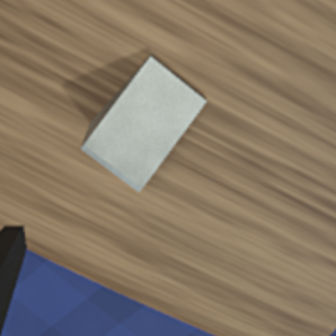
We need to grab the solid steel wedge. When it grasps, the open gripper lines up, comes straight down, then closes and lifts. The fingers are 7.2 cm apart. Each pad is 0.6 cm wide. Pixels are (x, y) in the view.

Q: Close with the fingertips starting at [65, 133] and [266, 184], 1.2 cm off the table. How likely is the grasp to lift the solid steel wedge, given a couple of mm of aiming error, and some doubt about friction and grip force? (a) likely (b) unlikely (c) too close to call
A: a
